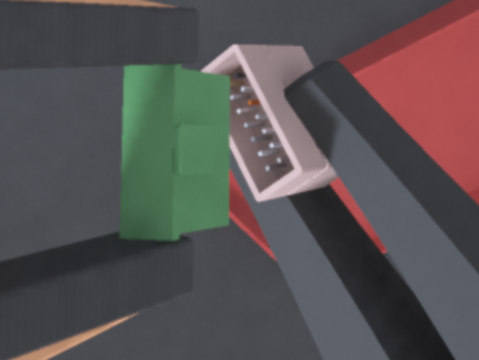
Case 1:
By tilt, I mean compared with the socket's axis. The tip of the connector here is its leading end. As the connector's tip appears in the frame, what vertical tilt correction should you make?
Tip tilted up

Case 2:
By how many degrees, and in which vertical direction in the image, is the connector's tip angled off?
4° down

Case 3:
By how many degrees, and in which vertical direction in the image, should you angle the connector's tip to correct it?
4° up

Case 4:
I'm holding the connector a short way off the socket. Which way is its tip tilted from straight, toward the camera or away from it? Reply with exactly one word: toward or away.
away

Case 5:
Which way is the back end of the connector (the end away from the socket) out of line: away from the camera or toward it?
Toward it

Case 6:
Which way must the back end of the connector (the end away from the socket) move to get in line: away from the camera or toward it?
Away from the camera

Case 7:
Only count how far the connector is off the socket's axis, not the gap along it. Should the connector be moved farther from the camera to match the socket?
Yes

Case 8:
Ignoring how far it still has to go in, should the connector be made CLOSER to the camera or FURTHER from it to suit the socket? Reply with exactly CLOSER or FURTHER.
FURTHER

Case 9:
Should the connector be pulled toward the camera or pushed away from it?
pushed

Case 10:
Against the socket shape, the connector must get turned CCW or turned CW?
CCW

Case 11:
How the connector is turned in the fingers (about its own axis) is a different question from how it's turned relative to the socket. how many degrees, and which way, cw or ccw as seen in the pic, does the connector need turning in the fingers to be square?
4° cw

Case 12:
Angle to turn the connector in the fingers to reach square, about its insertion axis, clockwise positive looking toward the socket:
+4°

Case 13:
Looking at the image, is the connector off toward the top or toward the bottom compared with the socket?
It's off toward the bottom of the image.

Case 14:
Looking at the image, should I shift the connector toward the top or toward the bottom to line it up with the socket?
Shift it toward the top of the image.

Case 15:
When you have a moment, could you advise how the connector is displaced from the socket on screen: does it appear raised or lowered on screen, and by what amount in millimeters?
Lowered, 4.0 mm
